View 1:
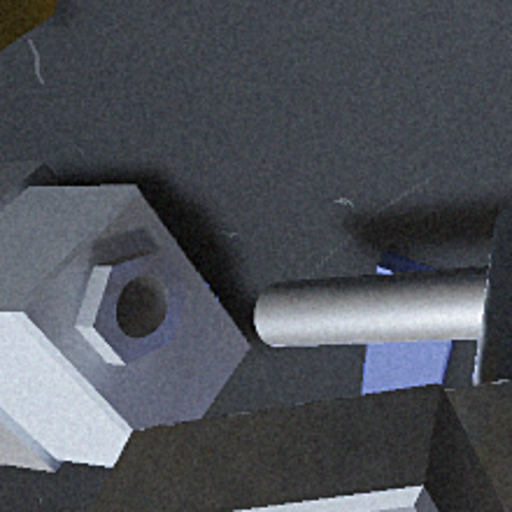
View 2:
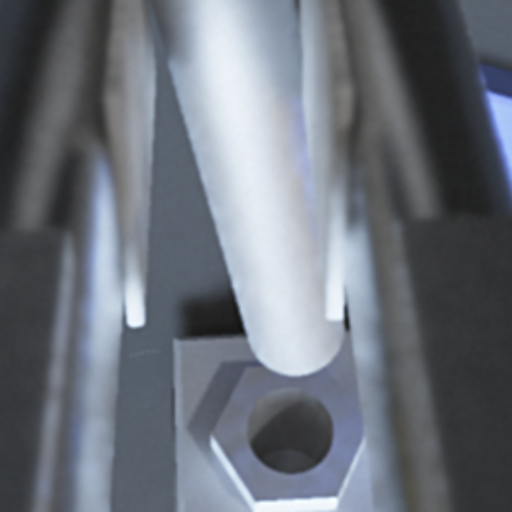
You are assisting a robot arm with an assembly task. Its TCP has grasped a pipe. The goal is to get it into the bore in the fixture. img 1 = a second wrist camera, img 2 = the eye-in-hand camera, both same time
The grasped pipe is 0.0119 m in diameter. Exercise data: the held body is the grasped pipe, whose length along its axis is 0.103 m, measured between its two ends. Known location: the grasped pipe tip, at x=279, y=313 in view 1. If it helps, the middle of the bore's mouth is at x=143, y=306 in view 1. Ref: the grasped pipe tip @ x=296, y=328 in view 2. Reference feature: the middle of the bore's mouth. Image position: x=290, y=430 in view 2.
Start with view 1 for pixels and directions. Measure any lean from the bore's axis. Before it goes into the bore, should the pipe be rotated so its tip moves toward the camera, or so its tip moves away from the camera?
It should be rotated so its tip moves toward the camera.

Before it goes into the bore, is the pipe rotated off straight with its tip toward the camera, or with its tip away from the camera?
It's rotated with its tip away from the camera.
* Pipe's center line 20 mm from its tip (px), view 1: x=364, y=308
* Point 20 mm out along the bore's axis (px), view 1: x=221, y=310
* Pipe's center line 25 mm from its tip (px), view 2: x=273, y=227
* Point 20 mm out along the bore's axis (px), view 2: x=293, y=374
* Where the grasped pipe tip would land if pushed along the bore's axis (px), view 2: x=290, y=430
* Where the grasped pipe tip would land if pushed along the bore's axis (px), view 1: x=143, y=306
